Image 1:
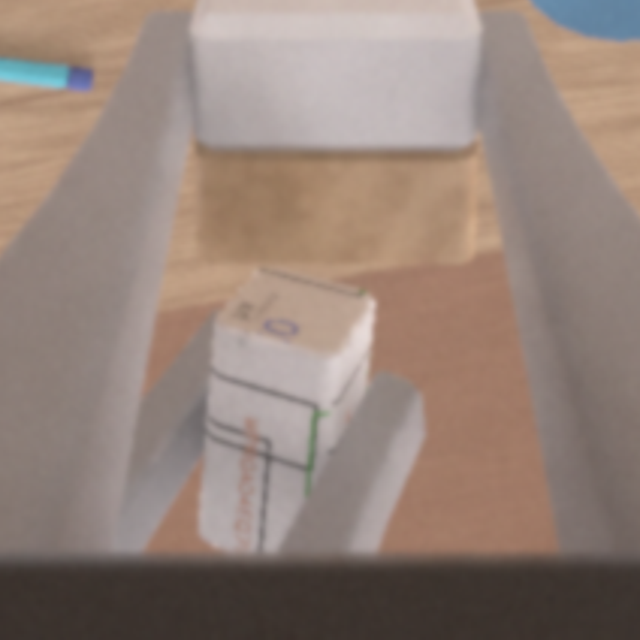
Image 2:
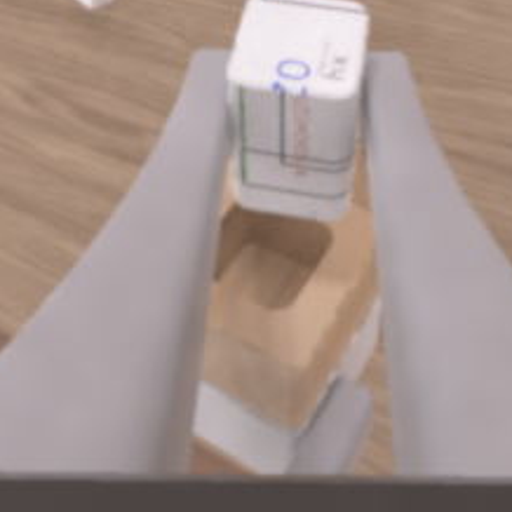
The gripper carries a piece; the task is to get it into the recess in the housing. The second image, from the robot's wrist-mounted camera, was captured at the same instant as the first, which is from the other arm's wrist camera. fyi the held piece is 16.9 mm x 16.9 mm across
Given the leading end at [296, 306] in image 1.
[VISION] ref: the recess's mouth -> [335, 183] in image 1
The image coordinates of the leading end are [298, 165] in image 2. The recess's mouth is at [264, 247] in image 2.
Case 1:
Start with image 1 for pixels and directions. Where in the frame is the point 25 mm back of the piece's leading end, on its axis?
[280, 496]
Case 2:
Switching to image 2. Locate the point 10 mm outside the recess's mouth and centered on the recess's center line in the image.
[264, 201]
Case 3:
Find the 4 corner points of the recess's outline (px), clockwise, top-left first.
[246, 187], [340, 231], [284, 318], [183, 265]
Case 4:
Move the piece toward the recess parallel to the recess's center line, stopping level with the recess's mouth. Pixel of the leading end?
[295, 254]
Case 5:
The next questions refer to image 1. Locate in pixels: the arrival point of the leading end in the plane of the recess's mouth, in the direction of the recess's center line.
[295, 176]
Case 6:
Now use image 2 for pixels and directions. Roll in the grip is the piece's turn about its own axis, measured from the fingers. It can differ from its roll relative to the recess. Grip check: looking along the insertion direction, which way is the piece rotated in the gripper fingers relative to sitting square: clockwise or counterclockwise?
Clockwise
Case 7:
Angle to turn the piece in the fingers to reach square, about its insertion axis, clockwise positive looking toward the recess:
-9.0°
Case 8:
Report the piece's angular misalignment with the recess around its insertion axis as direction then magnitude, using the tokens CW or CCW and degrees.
CCW 19.9
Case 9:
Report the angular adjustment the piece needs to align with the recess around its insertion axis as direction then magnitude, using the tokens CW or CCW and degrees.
CW 19.9
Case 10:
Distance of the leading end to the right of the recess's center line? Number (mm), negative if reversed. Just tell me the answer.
5.0
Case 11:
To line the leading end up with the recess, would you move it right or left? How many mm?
Left, 5.0 mm
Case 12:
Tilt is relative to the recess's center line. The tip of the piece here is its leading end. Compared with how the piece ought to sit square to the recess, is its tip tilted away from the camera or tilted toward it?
Away from the camera
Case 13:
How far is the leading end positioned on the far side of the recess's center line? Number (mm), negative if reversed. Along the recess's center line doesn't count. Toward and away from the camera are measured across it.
-1.2
